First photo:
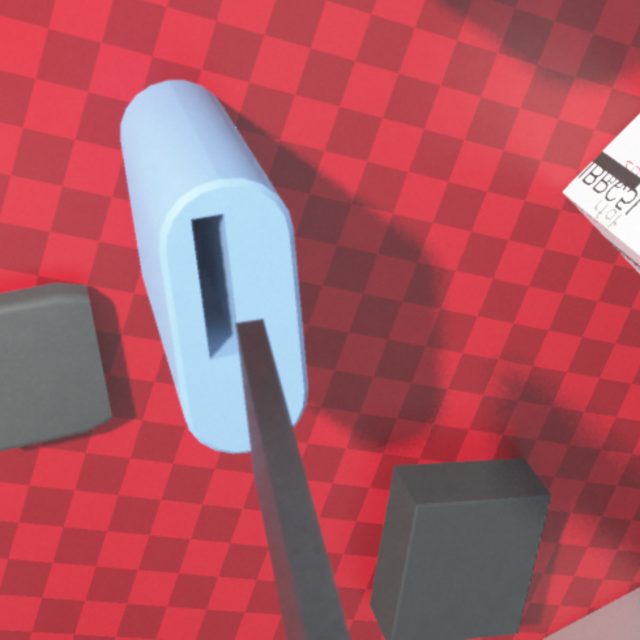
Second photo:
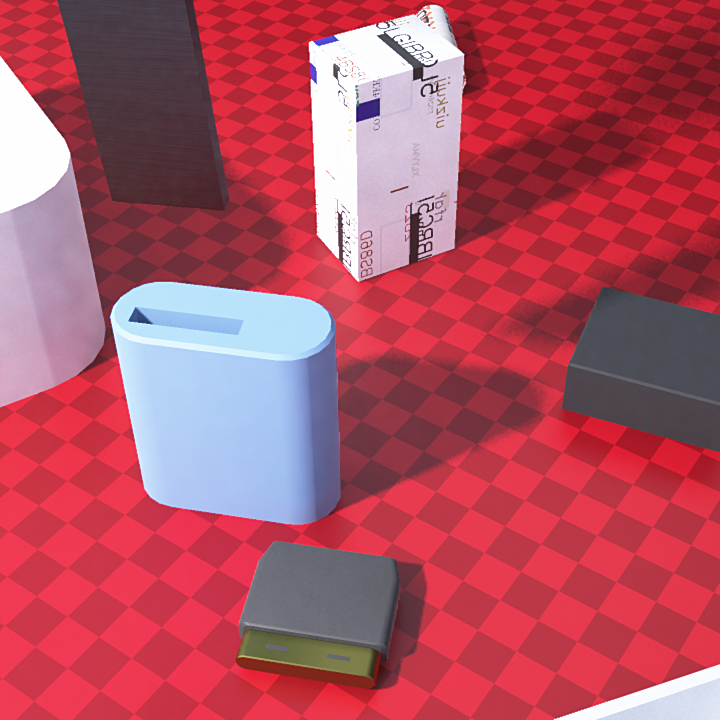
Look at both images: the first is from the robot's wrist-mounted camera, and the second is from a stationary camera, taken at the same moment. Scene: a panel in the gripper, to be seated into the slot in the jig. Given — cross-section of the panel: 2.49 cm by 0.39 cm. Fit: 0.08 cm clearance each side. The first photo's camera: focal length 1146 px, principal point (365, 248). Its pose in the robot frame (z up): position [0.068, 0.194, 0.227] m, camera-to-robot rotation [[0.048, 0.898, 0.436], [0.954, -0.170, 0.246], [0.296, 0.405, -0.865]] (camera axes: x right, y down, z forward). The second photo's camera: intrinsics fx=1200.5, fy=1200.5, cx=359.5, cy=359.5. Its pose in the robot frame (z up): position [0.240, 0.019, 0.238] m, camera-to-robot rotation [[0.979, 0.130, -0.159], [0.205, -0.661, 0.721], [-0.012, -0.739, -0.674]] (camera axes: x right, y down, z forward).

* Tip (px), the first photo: (258, 398)
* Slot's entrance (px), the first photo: (216, 288)
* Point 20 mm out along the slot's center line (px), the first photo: (240, 346)
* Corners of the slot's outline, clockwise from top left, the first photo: (190, 219), (223, 213), (240, 353), (209, 359)
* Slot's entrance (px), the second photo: (186, 320)
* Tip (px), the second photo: (170, 200)
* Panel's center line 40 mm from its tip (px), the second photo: (132, 35)
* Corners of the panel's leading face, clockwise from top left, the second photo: (118, 190), (229, 199), (224, 211), (112, 201)
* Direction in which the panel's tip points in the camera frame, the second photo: [0.06, 0.68, 0.73]
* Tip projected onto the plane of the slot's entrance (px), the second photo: (188, 322)
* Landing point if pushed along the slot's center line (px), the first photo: (214, 292)
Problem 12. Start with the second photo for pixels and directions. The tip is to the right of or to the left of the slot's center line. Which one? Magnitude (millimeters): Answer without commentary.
Right, 0.4 mm
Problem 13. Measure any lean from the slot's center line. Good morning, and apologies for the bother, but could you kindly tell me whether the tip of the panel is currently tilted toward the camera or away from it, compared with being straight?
Away
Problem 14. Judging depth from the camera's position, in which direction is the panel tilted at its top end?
Toward the camera's position
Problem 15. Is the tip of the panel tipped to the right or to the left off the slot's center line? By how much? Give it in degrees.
Right, 4°
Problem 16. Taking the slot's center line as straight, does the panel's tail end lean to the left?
Yes
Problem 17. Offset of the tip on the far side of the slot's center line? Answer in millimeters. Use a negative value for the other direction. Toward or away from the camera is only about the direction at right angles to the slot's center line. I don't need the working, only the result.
-0.7
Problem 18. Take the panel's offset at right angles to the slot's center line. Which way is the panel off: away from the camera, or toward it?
toward
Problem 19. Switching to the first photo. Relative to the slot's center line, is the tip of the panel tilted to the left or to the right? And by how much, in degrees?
Right, 5°
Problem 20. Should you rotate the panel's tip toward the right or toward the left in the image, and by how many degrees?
Toward the left, 5°
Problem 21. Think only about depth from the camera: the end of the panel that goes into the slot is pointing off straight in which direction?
Away from the camera
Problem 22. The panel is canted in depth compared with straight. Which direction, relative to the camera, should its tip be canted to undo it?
Toward the camera
